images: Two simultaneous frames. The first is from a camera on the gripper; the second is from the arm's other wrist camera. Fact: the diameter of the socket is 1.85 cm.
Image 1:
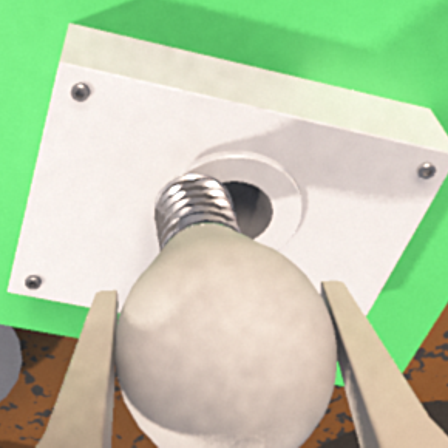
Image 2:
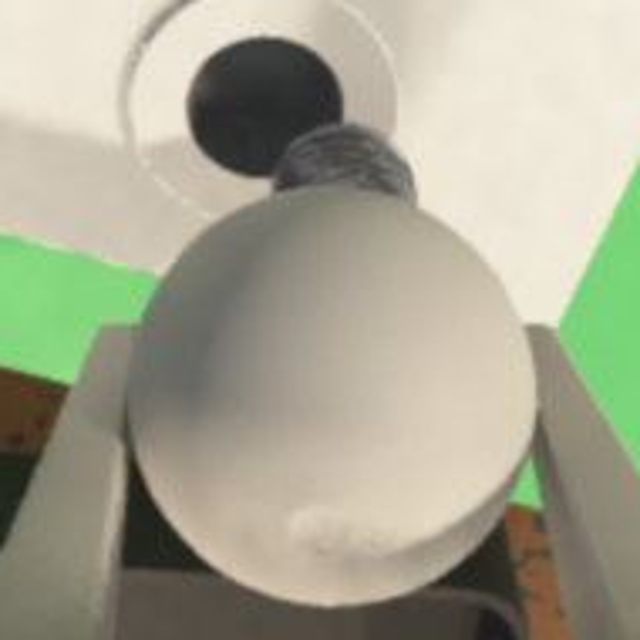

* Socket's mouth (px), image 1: [232, 214]
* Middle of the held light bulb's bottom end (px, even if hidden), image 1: [191, 203]

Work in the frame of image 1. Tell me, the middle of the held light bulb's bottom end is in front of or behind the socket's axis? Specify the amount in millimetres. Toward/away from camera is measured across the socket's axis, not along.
In front, 8 mm

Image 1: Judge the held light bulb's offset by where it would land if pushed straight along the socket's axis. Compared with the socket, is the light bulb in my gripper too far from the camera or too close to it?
It's too close to the camera.
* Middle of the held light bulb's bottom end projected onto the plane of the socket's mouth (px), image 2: [341, 165]
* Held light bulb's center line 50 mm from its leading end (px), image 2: [324, 473]
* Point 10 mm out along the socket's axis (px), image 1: [236, 244]

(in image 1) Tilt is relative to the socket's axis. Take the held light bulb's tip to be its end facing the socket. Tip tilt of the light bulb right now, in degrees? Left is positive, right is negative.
+5°

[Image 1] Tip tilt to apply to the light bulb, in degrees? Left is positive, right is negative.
-5°
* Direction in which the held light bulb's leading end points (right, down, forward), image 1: [-0.10, -0.47, 0.88]
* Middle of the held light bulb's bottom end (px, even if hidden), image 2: [343, 184]
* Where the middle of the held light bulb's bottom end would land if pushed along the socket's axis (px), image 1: [190, 189]
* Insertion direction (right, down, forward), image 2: [0.00, -0.40, 0.92]
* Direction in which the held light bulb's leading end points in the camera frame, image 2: [0.09, -0.40, 0.91]
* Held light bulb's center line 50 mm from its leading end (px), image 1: [237, 408]
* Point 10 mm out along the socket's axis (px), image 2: [265, 148]
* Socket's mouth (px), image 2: [264, 109]

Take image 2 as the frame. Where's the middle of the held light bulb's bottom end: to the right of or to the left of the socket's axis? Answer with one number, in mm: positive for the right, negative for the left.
8
